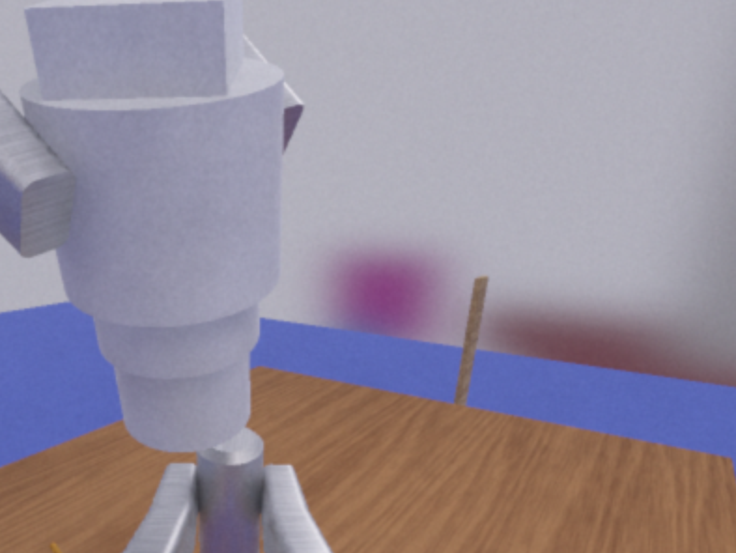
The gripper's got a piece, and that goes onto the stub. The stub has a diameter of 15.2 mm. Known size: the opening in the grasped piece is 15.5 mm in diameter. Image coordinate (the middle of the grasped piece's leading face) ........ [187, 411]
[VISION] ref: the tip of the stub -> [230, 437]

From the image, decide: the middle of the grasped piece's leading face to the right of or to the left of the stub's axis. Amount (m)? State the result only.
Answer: left, 0.009 m

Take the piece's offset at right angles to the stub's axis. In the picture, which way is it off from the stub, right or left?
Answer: left

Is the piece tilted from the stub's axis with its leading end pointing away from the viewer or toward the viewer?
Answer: away

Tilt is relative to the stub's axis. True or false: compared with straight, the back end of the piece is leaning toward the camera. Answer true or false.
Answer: true

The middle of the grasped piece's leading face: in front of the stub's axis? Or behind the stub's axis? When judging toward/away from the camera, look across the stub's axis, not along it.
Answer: in front

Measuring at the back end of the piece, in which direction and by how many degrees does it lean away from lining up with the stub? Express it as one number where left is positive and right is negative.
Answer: +3°

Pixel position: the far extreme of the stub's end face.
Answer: [229, 424]

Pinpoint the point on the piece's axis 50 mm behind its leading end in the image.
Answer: [159, 145]

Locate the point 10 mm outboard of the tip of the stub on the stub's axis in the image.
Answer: [230, 398]

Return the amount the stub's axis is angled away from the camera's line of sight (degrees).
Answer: 57°

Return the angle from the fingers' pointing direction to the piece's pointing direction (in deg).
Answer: 61°

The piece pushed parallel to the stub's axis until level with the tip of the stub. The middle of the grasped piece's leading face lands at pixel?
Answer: [189, 460]
